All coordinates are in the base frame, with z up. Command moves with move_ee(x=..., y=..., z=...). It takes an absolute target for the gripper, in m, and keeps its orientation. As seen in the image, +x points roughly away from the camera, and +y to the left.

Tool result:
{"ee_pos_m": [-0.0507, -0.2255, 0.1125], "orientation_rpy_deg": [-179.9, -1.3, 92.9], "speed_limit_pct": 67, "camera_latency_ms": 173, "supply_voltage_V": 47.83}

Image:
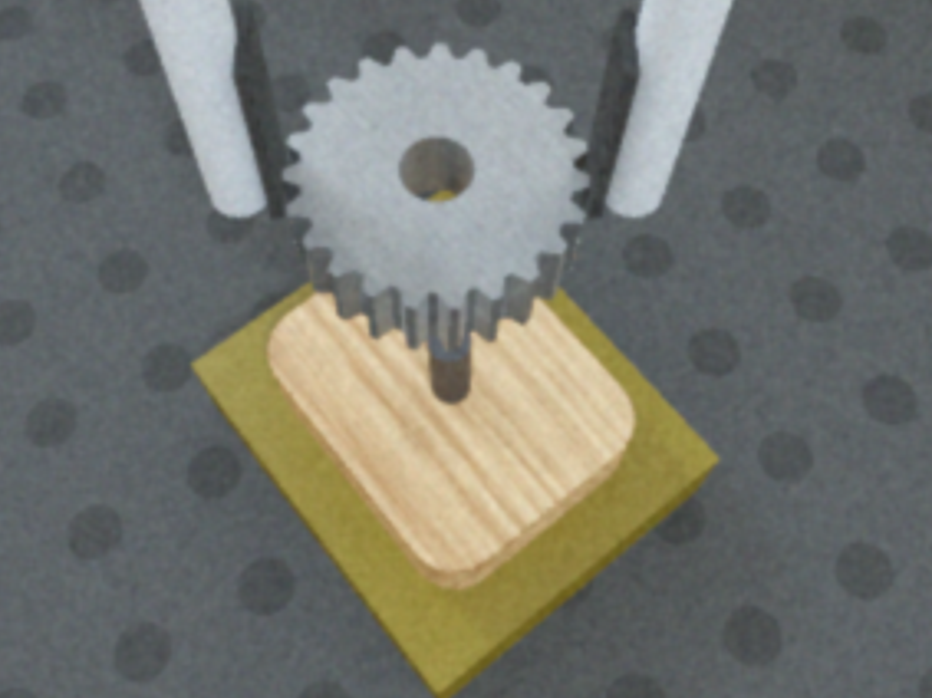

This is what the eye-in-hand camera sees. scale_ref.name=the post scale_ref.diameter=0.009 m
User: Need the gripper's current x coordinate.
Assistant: -0.0507 m

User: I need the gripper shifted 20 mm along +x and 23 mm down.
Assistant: move_ee(x=-0.0307, y=-0.2255, z=0.0895)
